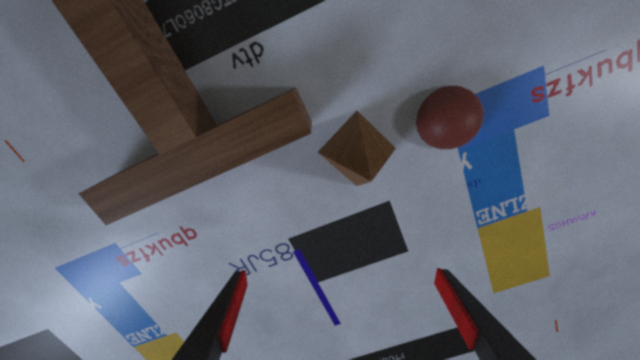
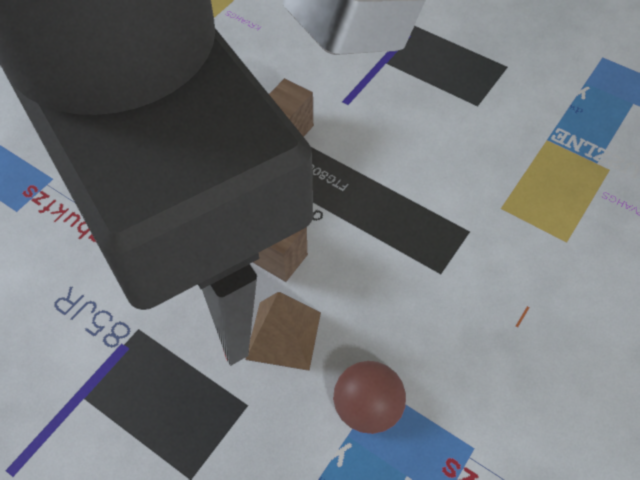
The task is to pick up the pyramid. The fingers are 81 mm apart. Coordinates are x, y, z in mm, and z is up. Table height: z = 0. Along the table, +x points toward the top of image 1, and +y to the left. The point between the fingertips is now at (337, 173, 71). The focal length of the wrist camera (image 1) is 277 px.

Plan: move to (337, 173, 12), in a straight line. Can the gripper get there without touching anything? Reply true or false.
true

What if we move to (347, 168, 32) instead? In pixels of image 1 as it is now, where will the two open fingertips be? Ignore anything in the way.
(271, 212) and (419, 211)

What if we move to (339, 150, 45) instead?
(304, 236) and (461, 235)

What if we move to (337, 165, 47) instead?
(274, 244) and (433, 242)

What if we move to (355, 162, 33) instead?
(280, 199) and (432, 198)

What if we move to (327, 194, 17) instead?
(235, 228) and (365, 227)

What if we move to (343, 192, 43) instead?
(222, 229) and (380, 228)

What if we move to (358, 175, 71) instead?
(238, 237) and (440, 235)
